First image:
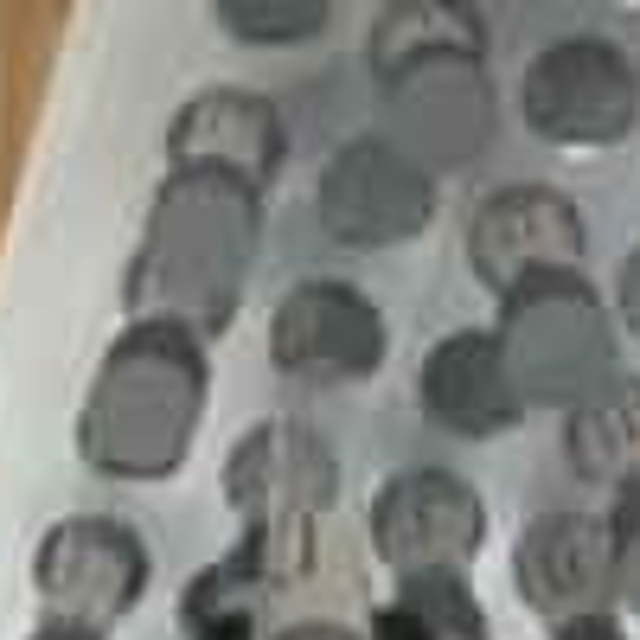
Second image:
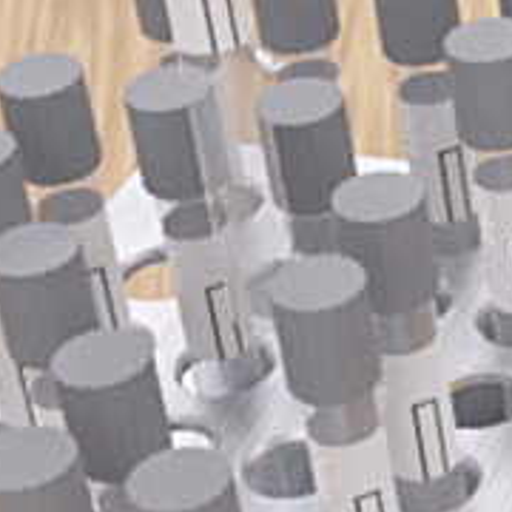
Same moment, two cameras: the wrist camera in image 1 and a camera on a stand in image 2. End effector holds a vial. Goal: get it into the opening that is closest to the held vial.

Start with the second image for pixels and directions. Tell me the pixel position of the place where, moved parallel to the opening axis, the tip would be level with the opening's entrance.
(300, 470)
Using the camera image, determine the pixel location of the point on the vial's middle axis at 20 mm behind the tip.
(242, 180)
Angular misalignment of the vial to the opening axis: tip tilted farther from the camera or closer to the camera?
Closer
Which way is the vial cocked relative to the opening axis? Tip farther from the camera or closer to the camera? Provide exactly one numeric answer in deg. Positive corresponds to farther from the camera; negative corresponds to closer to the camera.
-5
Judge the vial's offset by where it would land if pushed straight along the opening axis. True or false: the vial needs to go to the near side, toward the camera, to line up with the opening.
False
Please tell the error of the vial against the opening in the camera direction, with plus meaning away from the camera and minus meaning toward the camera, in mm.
-1.6 mm
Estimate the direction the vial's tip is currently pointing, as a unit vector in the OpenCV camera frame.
[0.09, 0.86, 0.50]
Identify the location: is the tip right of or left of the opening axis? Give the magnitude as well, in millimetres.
0.5 mm right
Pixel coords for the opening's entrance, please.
(295, 464)
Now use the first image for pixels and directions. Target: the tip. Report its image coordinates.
(317, 392)
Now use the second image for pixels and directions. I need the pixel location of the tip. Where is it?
(270, 317)
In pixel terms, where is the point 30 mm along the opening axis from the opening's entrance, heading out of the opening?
(258, 279)
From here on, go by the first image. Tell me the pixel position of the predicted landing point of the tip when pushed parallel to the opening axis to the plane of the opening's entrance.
(321, 327)
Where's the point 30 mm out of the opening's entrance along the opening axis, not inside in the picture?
(324, 420)
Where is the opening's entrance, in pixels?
(328, 339)
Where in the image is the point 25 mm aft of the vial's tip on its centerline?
(317, 490)
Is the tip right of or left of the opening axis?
Left
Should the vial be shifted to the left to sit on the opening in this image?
No
